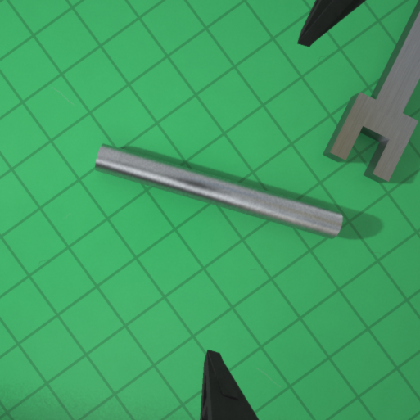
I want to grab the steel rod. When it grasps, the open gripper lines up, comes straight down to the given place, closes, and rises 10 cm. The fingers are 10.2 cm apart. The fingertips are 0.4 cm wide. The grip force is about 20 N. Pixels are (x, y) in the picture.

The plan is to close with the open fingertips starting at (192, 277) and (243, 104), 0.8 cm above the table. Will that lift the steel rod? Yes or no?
Yes
